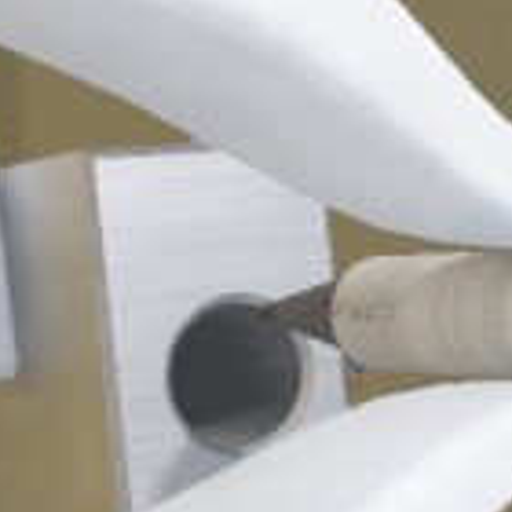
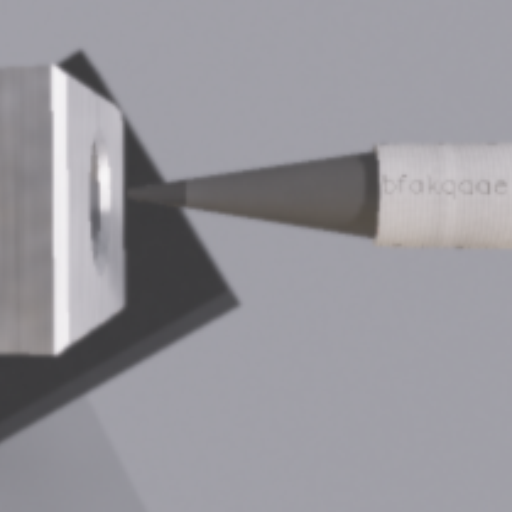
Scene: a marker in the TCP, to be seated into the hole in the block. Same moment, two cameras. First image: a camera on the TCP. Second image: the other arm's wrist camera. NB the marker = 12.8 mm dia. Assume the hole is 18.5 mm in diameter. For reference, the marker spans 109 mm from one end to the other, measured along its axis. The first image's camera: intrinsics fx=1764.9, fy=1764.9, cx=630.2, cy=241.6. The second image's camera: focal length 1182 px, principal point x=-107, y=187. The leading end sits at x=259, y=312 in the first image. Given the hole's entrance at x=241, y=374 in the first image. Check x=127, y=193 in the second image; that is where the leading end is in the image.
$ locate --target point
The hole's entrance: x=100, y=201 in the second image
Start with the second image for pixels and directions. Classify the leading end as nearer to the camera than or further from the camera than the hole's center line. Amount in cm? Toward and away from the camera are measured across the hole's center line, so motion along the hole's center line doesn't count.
nearer, 0.78 cm
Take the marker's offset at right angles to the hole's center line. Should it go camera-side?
No.
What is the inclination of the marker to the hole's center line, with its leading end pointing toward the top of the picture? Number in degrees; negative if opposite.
+1
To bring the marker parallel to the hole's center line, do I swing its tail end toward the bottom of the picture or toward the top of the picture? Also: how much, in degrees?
up, 1 deg
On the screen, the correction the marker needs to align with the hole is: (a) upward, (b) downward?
(b) downward
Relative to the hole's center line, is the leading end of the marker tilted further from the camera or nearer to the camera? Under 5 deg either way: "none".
none
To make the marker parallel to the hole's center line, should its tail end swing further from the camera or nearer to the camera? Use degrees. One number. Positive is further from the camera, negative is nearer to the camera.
-1
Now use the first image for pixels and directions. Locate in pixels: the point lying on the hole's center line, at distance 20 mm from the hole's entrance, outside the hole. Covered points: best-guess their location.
x=318, y=375
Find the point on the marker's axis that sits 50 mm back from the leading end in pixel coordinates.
x=477, y=313
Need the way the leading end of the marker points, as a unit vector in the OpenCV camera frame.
[-0.62, 0.03, 0.79]
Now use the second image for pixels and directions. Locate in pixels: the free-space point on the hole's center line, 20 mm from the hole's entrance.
x=249, y=200
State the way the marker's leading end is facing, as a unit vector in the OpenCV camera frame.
[-0.96, -0.01, 0.28]
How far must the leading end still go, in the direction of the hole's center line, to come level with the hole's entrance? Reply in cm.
0.46 cm
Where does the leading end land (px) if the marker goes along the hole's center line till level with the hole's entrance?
x=92, y=193
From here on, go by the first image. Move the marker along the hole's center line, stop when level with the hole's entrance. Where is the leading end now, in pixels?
x=243, y=312
